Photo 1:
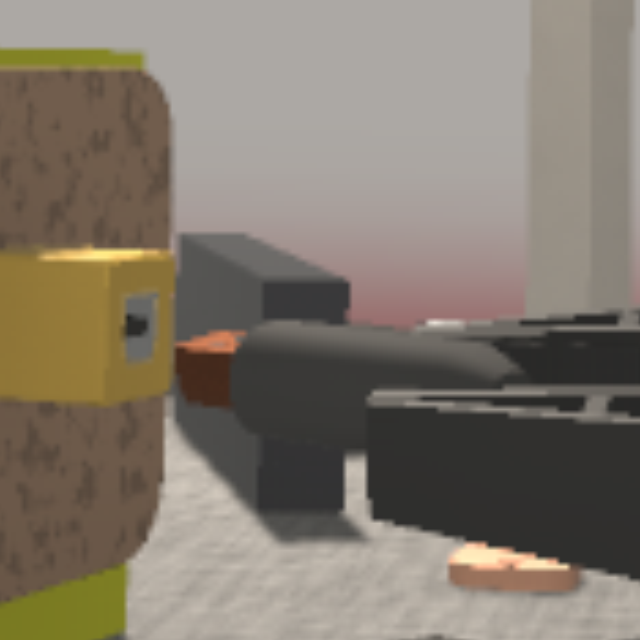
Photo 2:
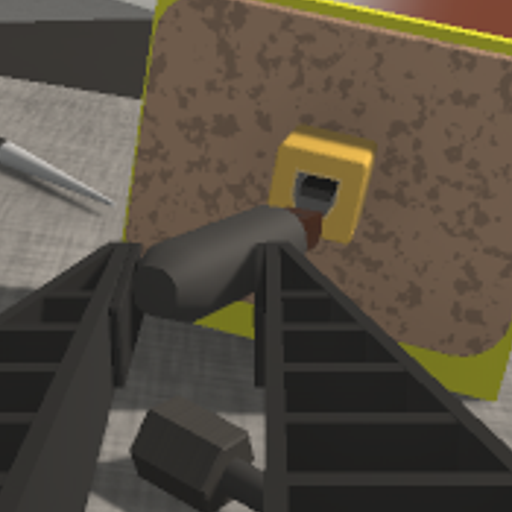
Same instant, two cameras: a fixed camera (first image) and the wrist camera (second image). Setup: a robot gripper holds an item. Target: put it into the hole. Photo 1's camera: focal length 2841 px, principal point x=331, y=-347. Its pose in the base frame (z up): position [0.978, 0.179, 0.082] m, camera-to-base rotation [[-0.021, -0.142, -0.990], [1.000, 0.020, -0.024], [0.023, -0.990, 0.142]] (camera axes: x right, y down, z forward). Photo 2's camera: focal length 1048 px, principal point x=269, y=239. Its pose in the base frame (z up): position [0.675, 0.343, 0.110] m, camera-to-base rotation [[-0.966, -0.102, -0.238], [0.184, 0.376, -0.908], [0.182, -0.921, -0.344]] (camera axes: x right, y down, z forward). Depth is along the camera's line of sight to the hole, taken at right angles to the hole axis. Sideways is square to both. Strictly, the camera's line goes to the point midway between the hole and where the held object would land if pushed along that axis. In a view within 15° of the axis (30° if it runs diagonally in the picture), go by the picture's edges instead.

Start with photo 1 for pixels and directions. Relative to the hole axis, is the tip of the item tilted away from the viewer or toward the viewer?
away

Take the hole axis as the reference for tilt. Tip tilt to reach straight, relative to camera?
18.6° toward the camera.
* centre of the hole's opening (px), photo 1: x=140, y=327
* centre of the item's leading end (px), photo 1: x=198, y=367
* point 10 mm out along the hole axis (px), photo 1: x=212, y=332
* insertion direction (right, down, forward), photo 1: [-0.91, 0.04, 0.41]
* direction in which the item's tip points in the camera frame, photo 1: [-0.73, 0.08, 0.68]
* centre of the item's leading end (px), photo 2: x=304, y=226
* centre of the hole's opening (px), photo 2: x=314, y=194
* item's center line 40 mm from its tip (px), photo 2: x=189, y=276
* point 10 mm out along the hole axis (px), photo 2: x=305, y=208
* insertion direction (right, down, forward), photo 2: [0.21, -0.31, 0.93]
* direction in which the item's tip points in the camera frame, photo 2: [0.50, -0.22, 0.84]
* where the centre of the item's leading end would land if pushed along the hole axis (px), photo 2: x=311, y=215
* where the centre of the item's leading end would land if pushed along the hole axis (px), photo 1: x=140, y=363
